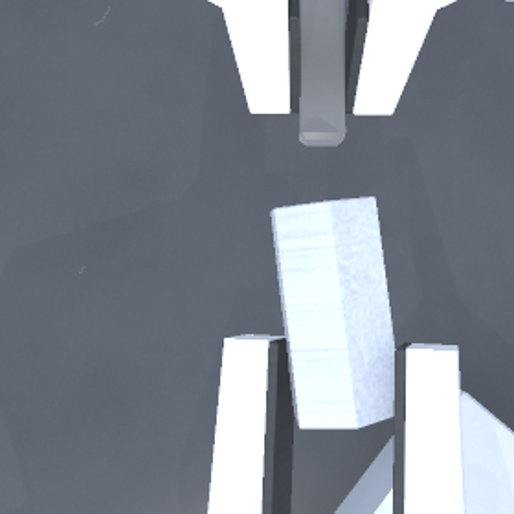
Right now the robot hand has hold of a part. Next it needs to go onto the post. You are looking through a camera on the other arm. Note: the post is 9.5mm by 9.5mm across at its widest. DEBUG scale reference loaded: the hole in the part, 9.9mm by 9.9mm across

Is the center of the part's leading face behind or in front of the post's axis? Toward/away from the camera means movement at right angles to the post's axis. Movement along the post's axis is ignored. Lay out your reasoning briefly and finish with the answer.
Leading end at (321, 203), post at (321, 142)
Gap along the axis ≈ 13.8 mm
Pushed straight on, it lands at (321, 134)
Its miss has a component of 8.7 px toward the viewer
Scale that way ≈ 0.91 px/mm
Offset = 8.7 / 0.91 = 9.6 mm
Final answer: in front
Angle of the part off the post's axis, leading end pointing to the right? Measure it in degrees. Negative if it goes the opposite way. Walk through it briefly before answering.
Leading end at (321, 203)
30 mm back along its center line: (340, 359)
If it were straight, that would be at (320, 362)
The difference has a component of 20.0 px to the right
At about 5.27 px/mm, that's 20.0 / 5.27 = 3.8 mm
Its rear end leans asin(3.8 / 30) = 7° that way, so its leading end points to the left
Final answer: -7
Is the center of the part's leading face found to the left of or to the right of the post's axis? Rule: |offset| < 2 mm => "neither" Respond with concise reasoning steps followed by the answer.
Leading end at (321, 203), post at (321, 142)
Gap along the axis ≈ 13.8 mm
Pushed straight on, it lands at (321, 134)
Its miss has a component of 0.3 px to the left
Scale that way ≈ 4.9 px/mm
Offset = 0.3 / 4.9 = 0.1 mm
Final answer: neither
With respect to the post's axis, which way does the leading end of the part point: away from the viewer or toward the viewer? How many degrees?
toward, 4°
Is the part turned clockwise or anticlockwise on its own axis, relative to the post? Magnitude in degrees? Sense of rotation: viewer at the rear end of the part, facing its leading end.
anticlockwise, 25°
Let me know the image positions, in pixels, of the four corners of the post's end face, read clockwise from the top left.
(303, 139), (341, 139), (339, 146), (303, 145)
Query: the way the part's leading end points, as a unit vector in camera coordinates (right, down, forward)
[-0.12, -0.99, 0.09]
